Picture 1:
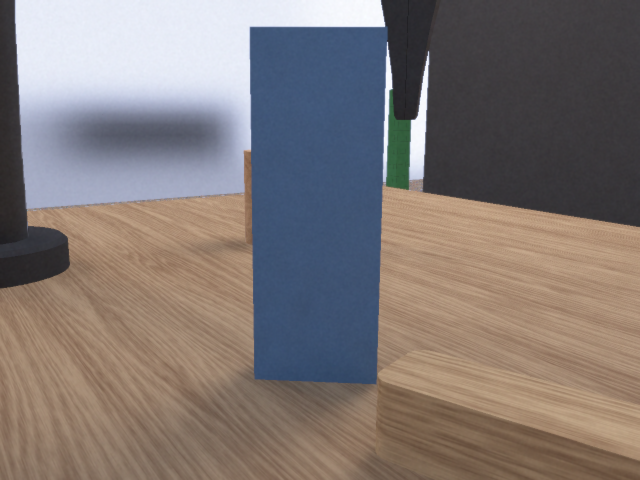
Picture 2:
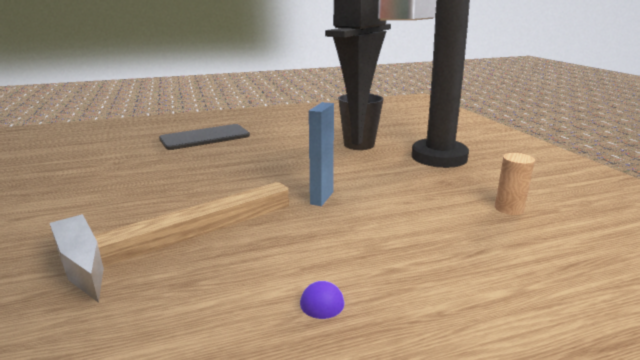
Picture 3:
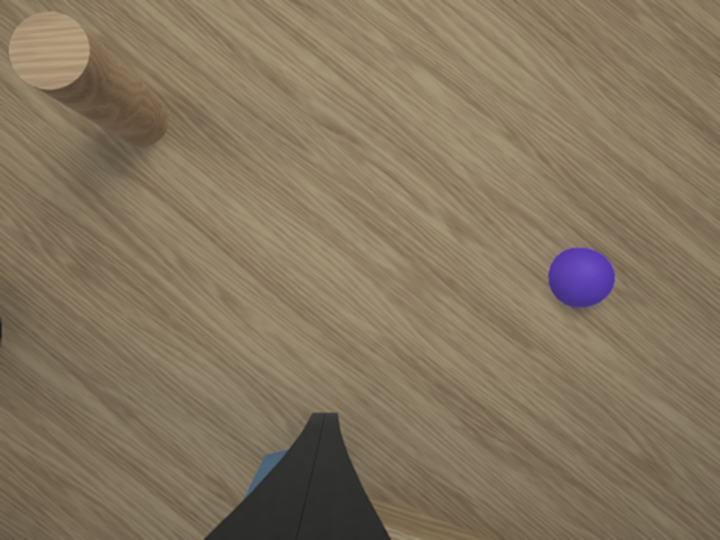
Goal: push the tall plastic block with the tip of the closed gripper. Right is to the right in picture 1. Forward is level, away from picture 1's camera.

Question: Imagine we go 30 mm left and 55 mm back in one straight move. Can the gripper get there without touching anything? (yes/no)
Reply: no
